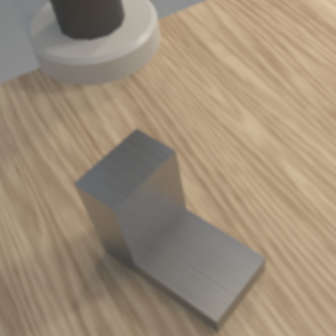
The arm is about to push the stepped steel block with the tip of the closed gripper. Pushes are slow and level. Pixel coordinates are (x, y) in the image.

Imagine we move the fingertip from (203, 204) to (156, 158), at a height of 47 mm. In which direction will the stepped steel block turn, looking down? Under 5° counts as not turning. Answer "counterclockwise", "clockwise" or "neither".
counterclockwise
